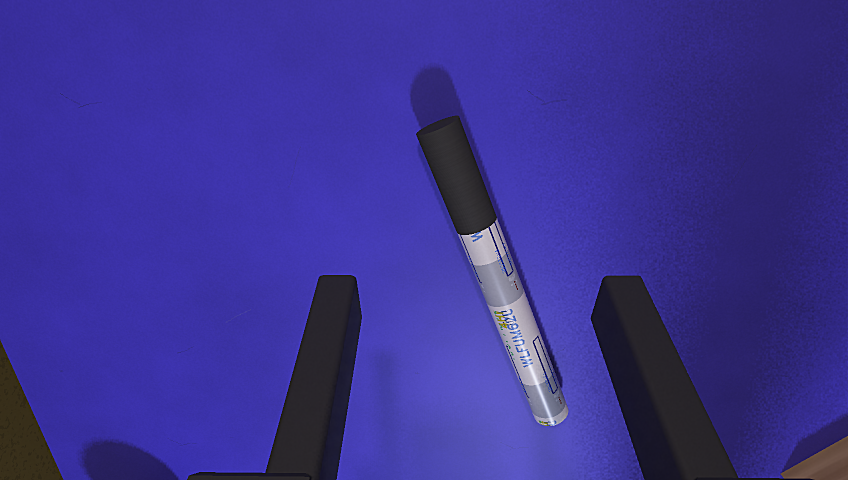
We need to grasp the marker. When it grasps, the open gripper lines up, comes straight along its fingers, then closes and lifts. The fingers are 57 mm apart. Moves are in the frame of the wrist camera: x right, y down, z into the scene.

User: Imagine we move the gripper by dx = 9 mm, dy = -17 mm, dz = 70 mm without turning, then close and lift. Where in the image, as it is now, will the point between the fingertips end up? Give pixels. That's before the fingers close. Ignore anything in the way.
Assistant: (480, 230)

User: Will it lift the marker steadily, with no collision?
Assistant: Yes

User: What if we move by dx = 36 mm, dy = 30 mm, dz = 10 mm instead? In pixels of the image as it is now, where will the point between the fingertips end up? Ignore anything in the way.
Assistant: (608, 401)

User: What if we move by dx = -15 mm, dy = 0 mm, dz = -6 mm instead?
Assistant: (415, 297)

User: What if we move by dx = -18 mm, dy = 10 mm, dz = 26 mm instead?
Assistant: (405, 319)

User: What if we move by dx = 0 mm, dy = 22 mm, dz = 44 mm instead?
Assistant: (462, 345)

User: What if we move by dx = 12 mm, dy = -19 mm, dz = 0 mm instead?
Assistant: (524, 218)

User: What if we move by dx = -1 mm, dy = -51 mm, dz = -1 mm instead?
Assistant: (471, 85)

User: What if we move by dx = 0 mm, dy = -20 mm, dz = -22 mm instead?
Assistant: (489, 205)

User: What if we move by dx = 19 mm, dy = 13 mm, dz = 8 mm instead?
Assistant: (545, 340)
